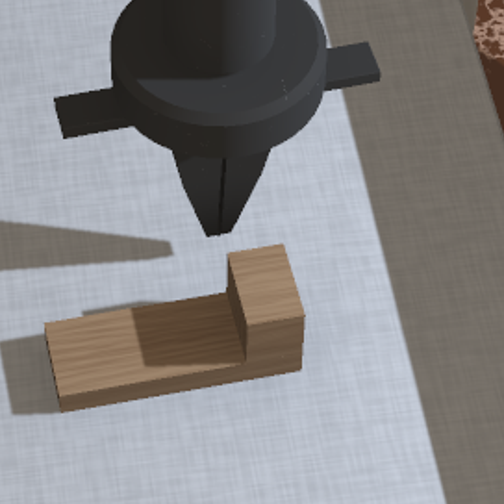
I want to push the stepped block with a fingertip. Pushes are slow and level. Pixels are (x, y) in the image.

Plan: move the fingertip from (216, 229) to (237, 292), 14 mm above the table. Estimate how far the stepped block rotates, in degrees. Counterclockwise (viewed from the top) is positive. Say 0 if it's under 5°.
-8

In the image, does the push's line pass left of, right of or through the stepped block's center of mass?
Right of it

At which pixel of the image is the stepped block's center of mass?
(203, 332)
